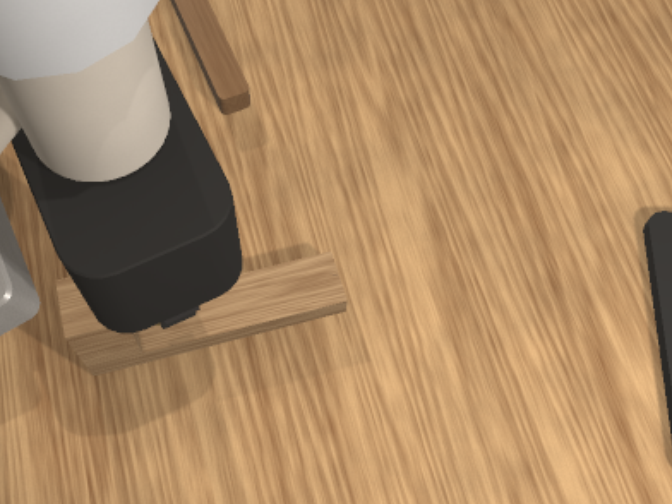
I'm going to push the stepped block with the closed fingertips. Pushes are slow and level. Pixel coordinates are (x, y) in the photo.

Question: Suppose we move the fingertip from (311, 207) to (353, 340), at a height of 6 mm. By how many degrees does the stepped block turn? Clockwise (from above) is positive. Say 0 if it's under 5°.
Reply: 29
